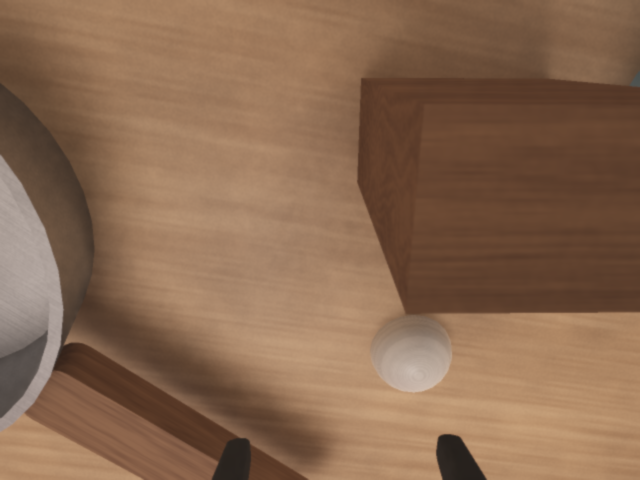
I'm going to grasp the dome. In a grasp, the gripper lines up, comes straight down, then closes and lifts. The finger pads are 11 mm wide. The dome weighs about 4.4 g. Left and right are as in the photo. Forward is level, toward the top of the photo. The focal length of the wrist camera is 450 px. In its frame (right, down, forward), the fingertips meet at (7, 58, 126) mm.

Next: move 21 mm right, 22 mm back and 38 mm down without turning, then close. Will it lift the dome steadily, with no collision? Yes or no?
No
